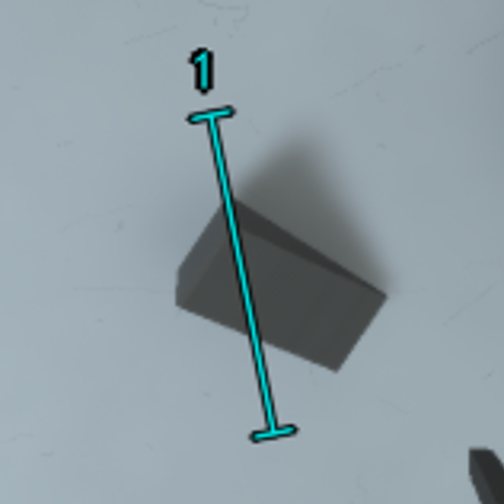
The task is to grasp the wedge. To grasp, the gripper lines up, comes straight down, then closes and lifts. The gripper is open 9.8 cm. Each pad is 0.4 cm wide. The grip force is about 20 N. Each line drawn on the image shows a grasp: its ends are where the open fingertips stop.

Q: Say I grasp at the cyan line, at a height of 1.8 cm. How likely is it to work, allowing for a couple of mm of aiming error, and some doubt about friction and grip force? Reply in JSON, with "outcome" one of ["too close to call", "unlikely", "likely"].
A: {"outcome": "unlikely"}
